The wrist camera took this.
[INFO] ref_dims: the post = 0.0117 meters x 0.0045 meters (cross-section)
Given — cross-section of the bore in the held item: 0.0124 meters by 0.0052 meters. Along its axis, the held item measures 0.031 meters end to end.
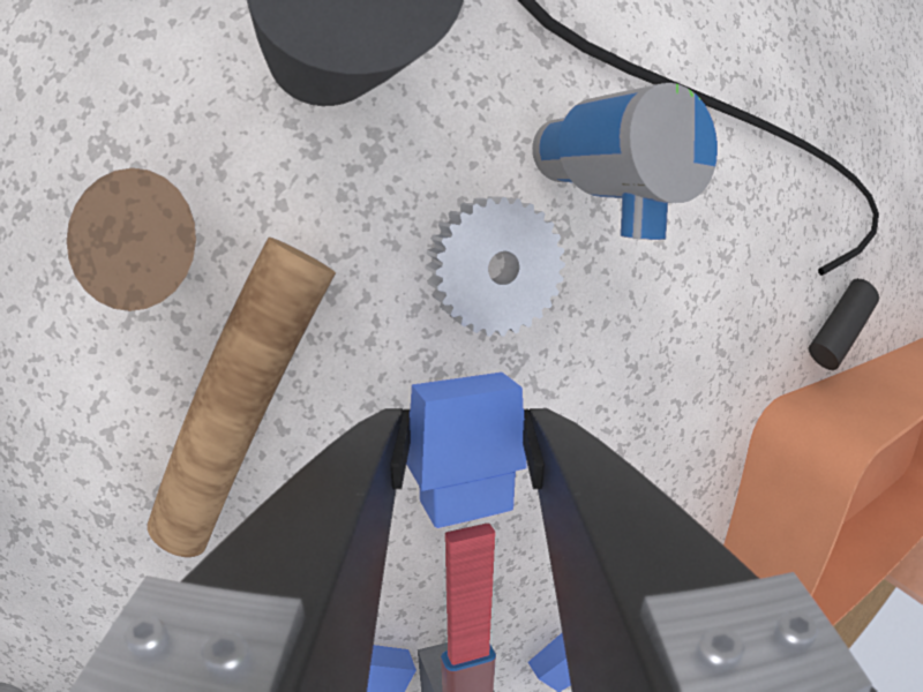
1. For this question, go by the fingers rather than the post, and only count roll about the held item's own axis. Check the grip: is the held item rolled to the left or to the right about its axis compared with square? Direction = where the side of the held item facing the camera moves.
right

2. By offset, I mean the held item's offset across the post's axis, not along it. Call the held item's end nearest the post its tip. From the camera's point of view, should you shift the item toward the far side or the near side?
The near side

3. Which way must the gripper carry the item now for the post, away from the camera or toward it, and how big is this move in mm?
Toward the camera, 2.9 mm.
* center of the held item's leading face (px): [466, 505]
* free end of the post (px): [470, 532]
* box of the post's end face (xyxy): [444, 522, 496, 543]
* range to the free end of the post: 12.6 cm
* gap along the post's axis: 6.0 mm
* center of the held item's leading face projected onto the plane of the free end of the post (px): [466, 525]
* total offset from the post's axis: 3.1 mm
